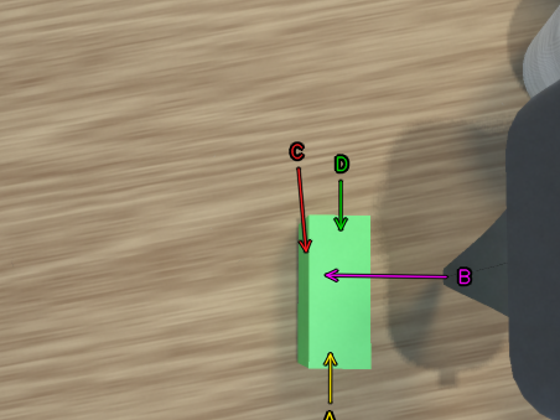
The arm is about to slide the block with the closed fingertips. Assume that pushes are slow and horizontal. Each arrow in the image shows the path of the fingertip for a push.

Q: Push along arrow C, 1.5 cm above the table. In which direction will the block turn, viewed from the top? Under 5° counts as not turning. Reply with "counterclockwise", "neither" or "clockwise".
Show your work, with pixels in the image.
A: The push goes from (298, 168) to (306, 251).
In the image, it goes mostly down.
The center of mass is at (332, 292).
The push's line passes left of the center of mass.
Pushing down, left of the center of mass, turns it counterclockwise.
Answer: counterclockwise
